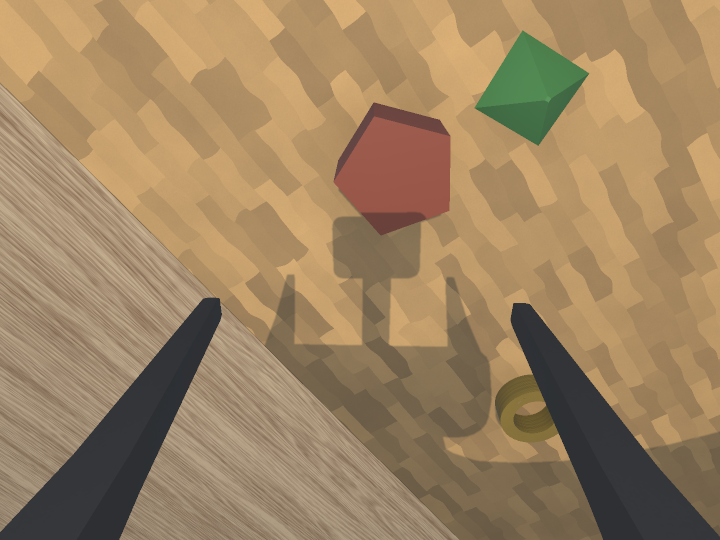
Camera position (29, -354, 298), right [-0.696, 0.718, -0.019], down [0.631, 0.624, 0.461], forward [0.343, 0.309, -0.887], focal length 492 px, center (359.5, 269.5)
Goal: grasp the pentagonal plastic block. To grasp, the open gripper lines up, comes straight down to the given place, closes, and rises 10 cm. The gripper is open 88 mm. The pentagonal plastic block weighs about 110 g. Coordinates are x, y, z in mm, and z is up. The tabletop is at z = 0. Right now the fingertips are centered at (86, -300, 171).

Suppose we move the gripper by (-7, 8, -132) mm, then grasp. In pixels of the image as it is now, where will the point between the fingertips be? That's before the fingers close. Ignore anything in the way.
(388, 180)

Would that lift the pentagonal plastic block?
Yes.

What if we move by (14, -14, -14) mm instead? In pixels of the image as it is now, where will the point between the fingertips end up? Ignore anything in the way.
(306, 285)

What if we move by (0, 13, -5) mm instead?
(394, 325)

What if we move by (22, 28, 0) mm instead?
(378, 398)

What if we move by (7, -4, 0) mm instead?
(341, 315)
